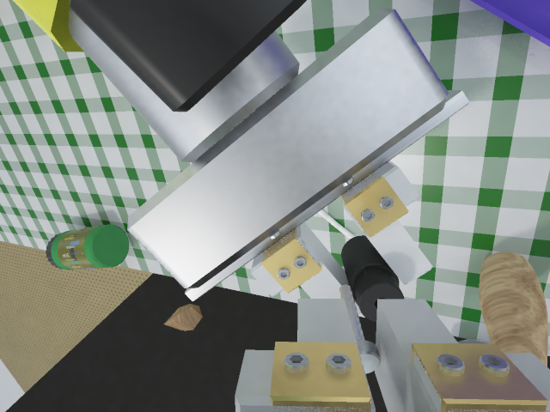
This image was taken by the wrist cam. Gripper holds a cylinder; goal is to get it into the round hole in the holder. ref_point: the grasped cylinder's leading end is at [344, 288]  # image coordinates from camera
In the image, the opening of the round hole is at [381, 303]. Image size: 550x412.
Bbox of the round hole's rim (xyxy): [375, 298, 388, 309]
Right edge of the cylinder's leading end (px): [350, 286]
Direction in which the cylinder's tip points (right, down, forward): [-0.02, -0.50, 0.87]
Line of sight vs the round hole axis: 35°
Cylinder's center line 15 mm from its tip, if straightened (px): [351, 313]
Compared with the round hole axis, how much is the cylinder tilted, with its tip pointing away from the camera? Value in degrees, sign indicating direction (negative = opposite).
-13
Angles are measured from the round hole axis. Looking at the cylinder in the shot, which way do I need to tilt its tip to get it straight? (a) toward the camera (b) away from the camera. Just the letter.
b
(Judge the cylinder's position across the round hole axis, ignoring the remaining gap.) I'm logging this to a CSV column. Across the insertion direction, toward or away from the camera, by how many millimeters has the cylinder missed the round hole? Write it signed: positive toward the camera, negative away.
14.9
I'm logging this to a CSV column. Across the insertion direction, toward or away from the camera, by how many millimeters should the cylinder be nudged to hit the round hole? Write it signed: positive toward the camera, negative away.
-14.9
